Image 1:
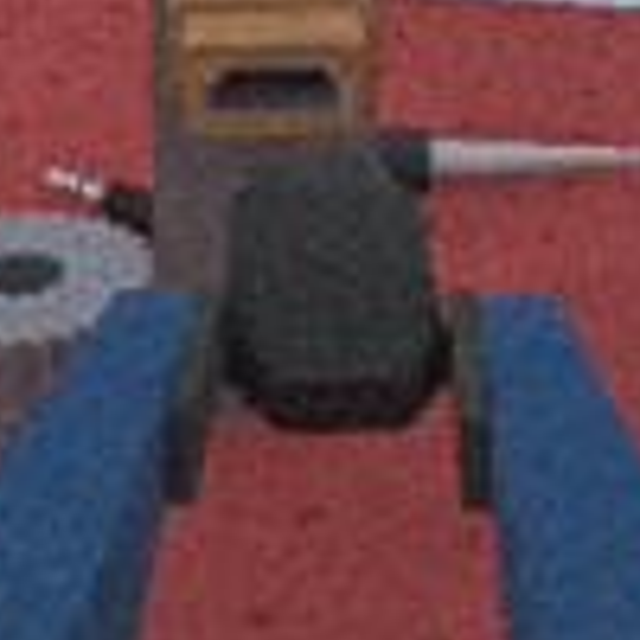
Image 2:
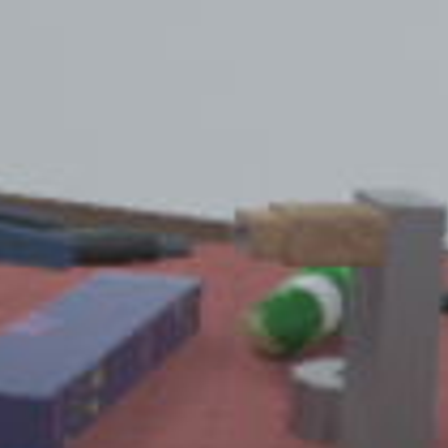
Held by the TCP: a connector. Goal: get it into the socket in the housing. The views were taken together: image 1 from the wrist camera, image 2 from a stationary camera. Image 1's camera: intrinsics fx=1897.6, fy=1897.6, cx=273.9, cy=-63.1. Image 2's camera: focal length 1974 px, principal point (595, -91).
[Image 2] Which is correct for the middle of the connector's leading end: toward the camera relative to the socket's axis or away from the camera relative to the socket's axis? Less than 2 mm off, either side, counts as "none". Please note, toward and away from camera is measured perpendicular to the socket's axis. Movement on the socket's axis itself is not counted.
Toward

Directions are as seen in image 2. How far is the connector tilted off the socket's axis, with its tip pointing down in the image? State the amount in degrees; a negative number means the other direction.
-0.5

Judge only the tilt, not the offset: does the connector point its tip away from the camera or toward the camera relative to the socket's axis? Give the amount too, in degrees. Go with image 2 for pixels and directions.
Toward, 1.1°

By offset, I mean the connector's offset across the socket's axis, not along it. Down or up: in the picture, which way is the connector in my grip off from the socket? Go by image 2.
down

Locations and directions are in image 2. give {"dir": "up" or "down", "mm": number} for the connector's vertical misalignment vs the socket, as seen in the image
{"dir": "down", "mm": 3.0}

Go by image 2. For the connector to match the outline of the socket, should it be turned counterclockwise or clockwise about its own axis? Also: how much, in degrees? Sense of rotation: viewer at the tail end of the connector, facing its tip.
0.0°
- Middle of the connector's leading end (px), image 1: (319, 174)
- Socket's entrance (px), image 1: (275, 89)
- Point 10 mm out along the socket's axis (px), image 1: (279, 127)
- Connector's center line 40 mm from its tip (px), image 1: (340, 393)
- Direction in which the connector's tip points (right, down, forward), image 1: [-0.02, -0.33, 0.94]
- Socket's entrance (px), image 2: (242, 234)
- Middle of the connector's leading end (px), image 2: (185, 245)
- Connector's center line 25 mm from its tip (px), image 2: (90, 247)
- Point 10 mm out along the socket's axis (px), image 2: (206, 234)
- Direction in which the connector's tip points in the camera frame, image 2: [0.91, 0.05, 0.41]
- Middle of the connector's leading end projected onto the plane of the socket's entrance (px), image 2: (246, 245)
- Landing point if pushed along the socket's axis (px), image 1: (310, 108)
